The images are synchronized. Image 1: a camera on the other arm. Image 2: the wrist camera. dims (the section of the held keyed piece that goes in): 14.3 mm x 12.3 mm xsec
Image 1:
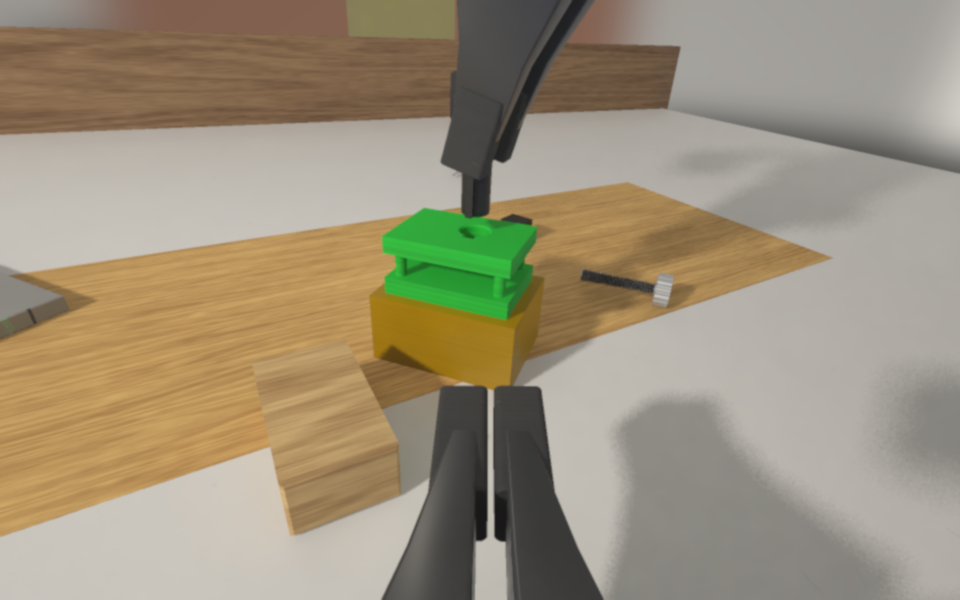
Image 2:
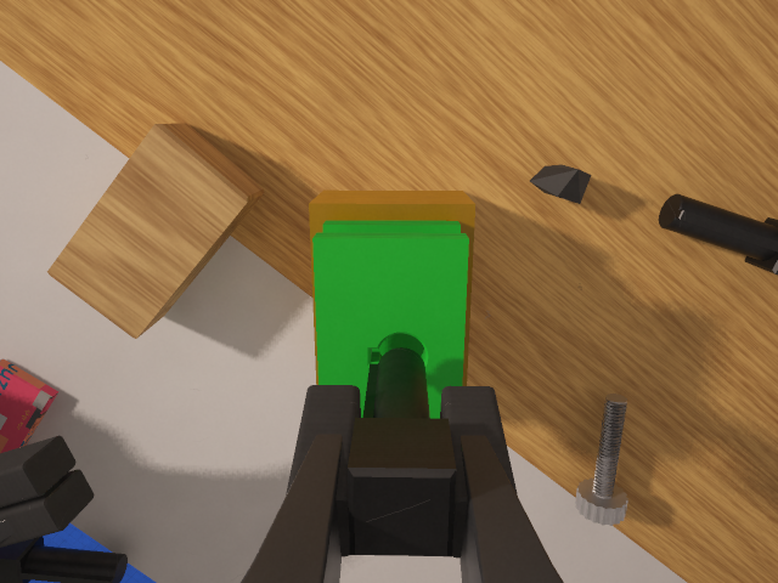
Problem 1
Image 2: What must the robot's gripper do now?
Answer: It's lined up and straight, so push it straight in.
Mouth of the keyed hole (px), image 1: (475, 230)
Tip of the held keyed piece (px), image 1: (475, 212)
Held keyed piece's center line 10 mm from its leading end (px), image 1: (476, 189)
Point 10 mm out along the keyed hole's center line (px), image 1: (476, 208)
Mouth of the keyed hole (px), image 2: (401, 356)
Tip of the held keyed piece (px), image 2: (401, 368)
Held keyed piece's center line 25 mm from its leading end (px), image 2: (401, 419)
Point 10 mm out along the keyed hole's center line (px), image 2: (401, 372)
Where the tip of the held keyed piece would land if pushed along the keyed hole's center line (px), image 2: (401, 355)
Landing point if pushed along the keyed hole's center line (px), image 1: (474, 230)
